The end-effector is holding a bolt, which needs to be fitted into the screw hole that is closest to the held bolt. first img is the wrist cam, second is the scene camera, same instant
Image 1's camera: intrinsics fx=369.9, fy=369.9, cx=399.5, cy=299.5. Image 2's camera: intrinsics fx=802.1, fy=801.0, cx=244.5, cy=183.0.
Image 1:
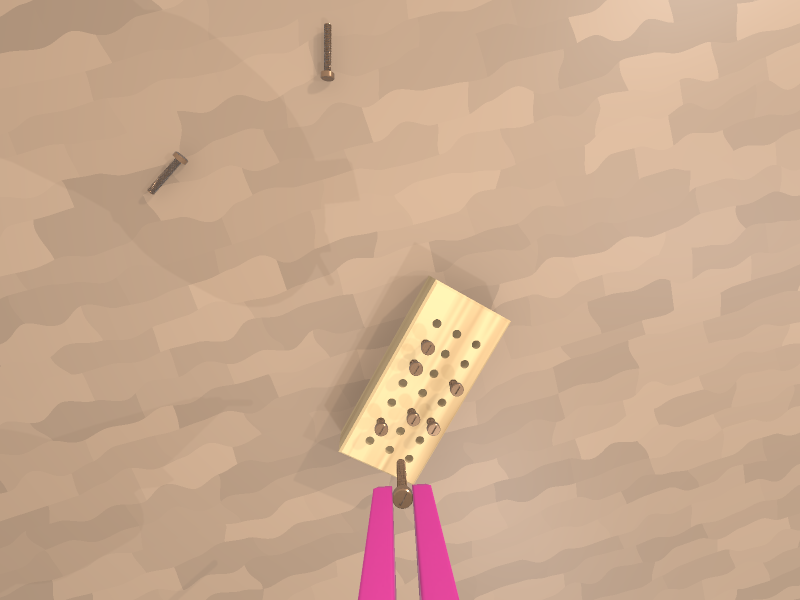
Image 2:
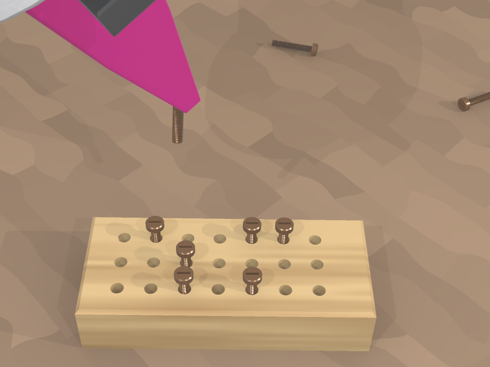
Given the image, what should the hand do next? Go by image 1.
Swing the bolt's rear end 3° right and 7° to the far side, pivoting on its leading end. Move the bolt 1.8 mm to the near side. Then guide it straight in.
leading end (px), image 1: [400, 462]
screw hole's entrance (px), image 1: [391, 402]
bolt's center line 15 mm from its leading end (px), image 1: [402, 488]
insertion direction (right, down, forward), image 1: [-0.09, -0.16, 0.98]
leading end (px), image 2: [177, 141]
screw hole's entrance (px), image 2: [188, 238]
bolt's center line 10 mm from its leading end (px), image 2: [178, 110]
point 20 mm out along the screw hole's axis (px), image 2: [185, 193]
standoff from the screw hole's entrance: 41.5 mm
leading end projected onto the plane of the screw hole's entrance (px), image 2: [182, 240]
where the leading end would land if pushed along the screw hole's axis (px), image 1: [391, 406]
